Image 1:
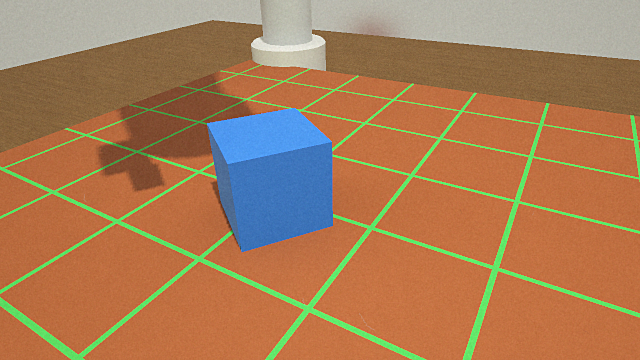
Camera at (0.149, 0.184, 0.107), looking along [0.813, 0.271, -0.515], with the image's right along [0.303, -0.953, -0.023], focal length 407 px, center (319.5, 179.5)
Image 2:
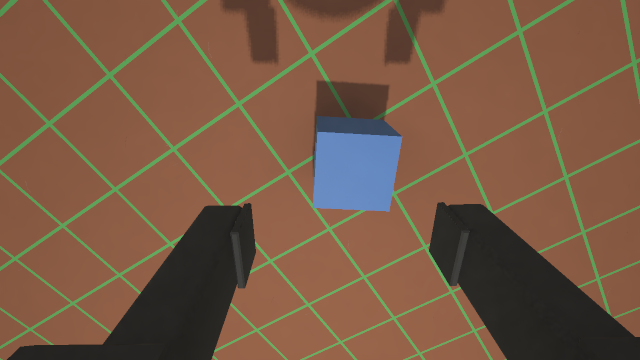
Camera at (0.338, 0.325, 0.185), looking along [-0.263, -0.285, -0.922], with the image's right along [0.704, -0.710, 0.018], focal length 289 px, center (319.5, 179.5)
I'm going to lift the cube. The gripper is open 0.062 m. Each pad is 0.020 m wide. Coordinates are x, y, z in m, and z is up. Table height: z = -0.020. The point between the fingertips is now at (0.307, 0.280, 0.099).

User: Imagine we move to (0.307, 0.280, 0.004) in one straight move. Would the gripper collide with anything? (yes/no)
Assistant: yes

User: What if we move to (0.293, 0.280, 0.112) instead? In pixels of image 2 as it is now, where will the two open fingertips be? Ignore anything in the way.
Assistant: (217, 278) and (414, 276)

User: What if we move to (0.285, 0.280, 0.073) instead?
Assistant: (234, 226) and (372, 225)
